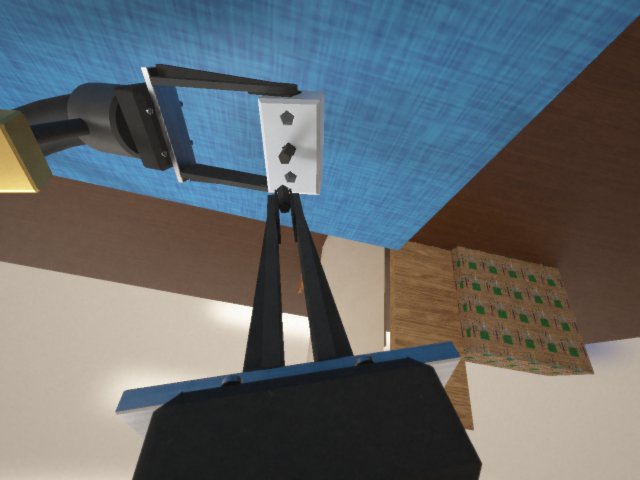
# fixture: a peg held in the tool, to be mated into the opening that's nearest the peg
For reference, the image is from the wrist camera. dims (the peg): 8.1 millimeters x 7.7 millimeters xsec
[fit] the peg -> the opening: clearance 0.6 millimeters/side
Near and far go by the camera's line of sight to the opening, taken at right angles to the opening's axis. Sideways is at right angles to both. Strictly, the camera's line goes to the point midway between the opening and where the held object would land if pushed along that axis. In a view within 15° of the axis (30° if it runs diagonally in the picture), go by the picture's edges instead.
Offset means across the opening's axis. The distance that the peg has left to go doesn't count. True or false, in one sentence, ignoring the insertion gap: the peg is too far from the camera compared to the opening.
True, it is too far from the camera.

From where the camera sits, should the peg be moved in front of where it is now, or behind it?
in front

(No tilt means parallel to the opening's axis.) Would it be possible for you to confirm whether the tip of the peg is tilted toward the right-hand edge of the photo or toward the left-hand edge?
It is tilted toward the left-hand edge.

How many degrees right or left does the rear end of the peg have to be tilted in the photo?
12° left.

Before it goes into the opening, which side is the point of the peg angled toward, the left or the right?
It's angled toward the left.

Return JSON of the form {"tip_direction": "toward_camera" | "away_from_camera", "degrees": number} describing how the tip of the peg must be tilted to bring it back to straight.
{"tip_direction": "toward_camera", "degrees": 6}

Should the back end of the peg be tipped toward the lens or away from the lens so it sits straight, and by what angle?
Away from the lens, 6°

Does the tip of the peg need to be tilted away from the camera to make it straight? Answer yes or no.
no

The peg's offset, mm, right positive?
-1.7 mm

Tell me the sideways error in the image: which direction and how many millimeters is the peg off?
Left, 1.7 mm

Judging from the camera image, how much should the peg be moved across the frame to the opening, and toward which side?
1.7 mm toward the right
